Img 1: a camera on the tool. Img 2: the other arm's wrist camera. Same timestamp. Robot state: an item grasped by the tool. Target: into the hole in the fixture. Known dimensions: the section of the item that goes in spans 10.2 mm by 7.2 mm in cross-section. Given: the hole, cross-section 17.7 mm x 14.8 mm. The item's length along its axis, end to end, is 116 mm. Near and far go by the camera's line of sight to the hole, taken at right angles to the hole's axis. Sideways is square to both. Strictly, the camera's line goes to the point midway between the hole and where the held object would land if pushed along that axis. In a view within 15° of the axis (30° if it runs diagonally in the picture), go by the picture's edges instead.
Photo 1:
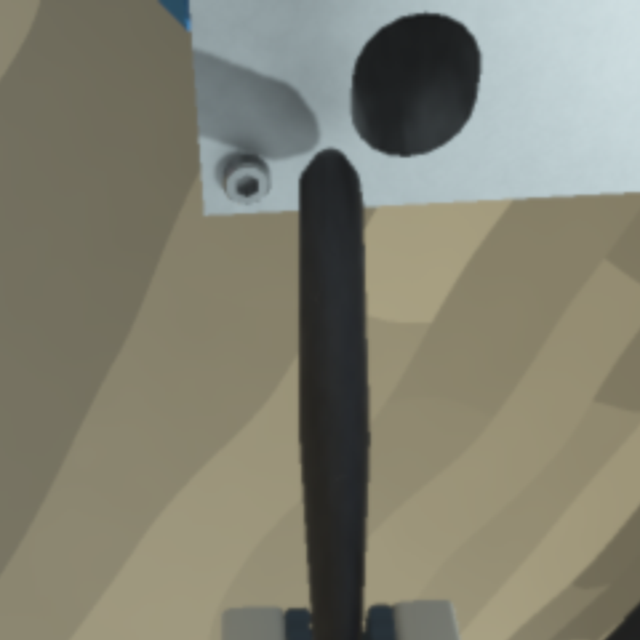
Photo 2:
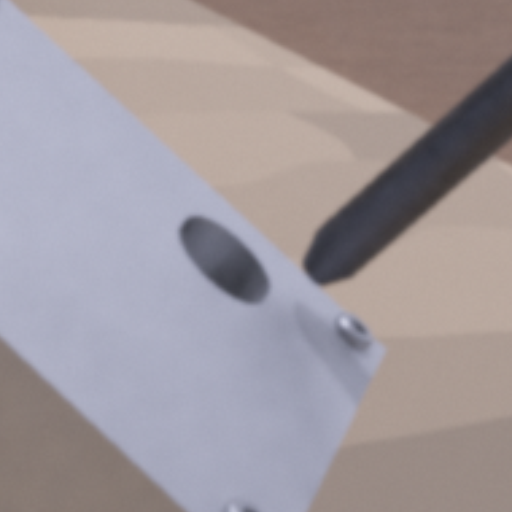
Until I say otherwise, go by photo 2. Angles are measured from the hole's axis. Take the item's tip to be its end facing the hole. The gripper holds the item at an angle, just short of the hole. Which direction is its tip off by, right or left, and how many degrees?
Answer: Left, 4.1 degrees

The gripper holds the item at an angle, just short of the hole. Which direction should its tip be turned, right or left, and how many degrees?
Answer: Right, 4.1 degrees

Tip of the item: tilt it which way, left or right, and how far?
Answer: 4.1° to the right

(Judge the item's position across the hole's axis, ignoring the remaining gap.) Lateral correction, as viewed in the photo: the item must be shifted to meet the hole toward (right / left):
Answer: Left

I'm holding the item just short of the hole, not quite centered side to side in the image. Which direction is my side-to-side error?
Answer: Rightward.

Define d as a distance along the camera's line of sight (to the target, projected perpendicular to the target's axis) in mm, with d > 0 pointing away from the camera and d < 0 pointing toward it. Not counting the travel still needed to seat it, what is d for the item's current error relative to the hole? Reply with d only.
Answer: 6.7

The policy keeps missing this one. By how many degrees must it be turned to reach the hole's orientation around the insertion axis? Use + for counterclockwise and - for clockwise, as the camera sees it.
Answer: -10.6°
